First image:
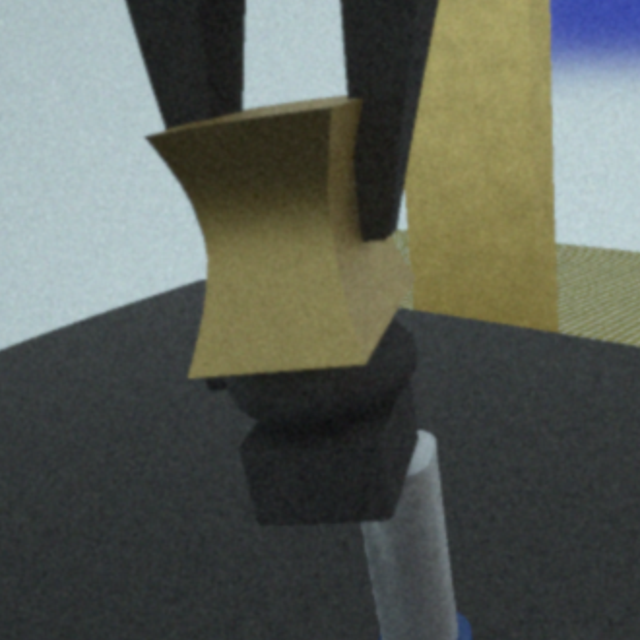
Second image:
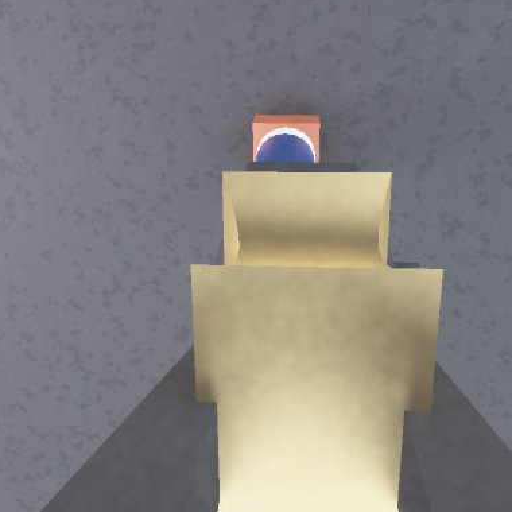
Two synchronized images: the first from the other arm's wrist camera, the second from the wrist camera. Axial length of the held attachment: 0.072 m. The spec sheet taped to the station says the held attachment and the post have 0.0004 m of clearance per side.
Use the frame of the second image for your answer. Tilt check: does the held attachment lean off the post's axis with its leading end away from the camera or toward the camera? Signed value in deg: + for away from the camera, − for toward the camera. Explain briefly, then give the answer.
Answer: If it were straight, the held attachment would be seen about 24° from end-on
It's seen about 22° from end-on
Its tail end leans 24 - 22 = 2° toward the camera, so its leading end points away from the camera
Answer: 2
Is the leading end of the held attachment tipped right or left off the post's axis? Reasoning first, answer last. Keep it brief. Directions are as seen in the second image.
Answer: Leading end at [300, 231]
50 mm back along its center line: [306, 346]
If it were straight, that would be at [297, 351]
The difference has a component of 8.5 px right
At about 6.04 px/mm, that's 8.5 / 6.04 = 1.4 mm
Its tail end leans asin(1.4 / 50) = 2° that way, so its leading end points left
Answer: Left
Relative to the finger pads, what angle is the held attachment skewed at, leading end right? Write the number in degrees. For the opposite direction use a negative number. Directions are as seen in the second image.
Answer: -3
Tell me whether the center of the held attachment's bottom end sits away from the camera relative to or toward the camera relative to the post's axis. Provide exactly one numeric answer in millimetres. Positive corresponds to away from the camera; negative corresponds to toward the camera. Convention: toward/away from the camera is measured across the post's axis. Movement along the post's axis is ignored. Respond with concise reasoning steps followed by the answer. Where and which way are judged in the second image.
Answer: The second image: leading end at [300, 231], post at [272, 289]
The first image: leading end at [342, 478], post at [394, 453]
Let g be the gap along the axis, d the offset away from the second image's camera, and s the offset to the right in the second image
s ≈ 6.0 mm
In the second image it looks -14.6 mm out along the axis: 0.48 g + 0.87 d - 0.03 s = -14.6
In the first image it looks -3.6 mm out along the axis: 0.91 g + 0.4 d + 0.12 s = -3.6
Solving: g = 3.4 mm, d = -18.4 mm
Answer: -18.4
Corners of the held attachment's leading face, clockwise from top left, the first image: [303, 442], [420, 435], [392, 521], [254, 527]
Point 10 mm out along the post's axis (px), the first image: [389, 410]
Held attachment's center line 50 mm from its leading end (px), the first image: [300, 228]
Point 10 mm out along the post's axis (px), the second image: [270, 309]
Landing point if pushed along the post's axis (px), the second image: [301, 225]
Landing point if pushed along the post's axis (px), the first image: [345, 493]
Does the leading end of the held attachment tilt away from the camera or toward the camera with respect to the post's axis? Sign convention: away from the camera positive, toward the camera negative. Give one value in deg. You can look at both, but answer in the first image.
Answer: 1
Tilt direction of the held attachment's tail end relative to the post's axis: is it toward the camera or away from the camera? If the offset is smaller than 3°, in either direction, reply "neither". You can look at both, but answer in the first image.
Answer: neither
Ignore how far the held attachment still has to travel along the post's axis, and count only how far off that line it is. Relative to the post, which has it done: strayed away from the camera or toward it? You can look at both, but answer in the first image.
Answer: toward
